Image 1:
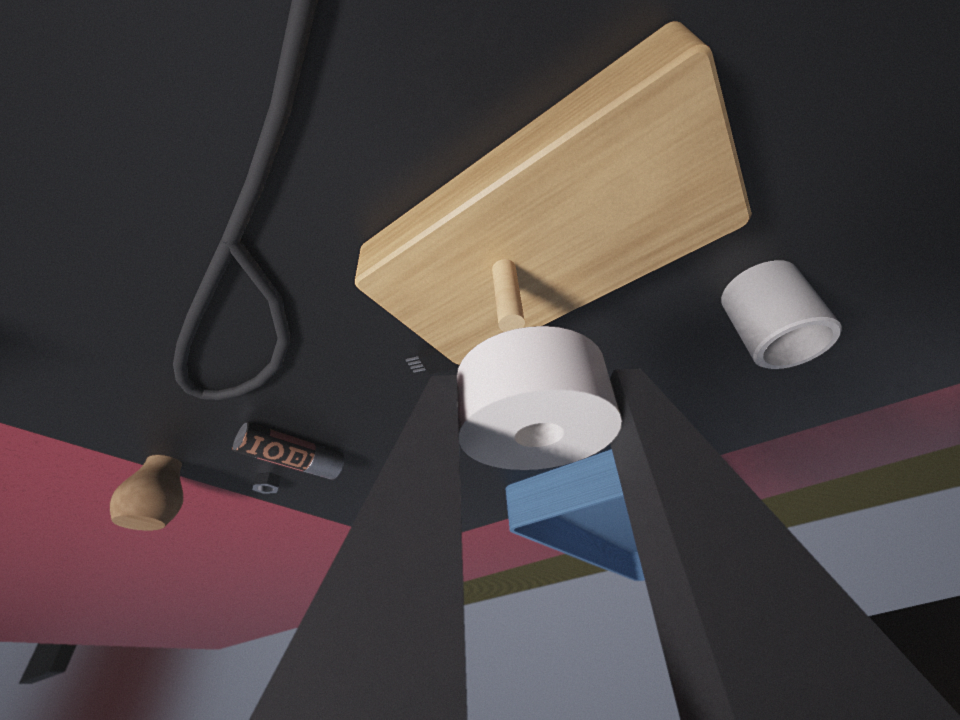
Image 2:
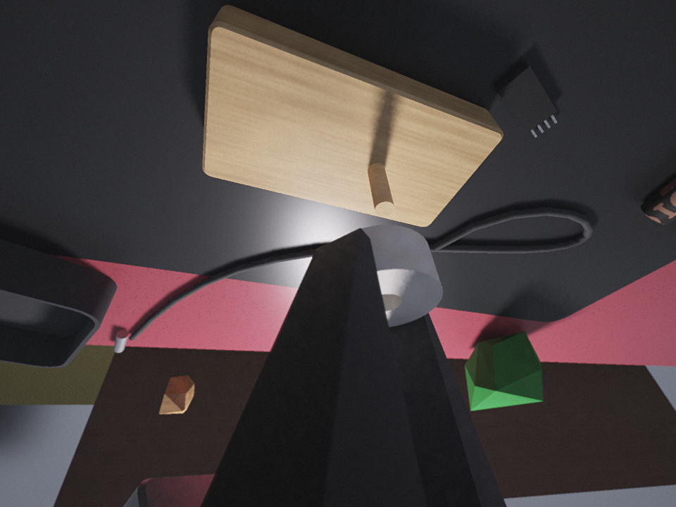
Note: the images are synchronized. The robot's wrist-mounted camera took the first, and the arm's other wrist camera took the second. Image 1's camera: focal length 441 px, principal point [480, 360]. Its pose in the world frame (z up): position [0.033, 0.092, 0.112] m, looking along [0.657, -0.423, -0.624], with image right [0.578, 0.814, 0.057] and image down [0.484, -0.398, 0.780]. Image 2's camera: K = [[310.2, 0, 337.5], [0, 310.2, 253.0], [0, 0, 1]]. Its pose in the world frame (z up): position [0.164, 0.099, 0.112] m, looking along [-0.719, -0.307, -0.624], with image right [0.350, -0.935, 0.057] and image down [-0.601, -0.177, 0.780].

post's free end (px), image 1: [511, 323]
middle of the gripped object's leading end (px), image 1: [529, 374]
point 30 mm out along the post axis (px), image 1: [526, 430]
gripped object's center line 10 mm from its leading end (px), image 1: [536, 416]
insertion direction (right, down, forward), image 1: [-0.06, -0.78, 0.62]
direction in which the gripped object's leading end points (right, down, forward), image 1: [-0.05, -0.78, 0.62]
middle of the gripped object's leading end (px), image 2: [376, 260]
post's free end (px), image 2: [384, 209]
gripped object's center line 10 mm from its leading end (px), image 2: [381, 289]
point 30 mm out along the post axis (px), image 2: [401, 286]
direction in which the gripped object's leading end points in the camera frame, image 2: [-0.07, -0.78, 0.62]
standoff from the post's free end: 19.7 mm
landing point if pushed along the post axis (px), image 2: [368, 213]
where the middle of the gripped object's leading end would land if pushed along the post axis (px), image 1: [519, 308]
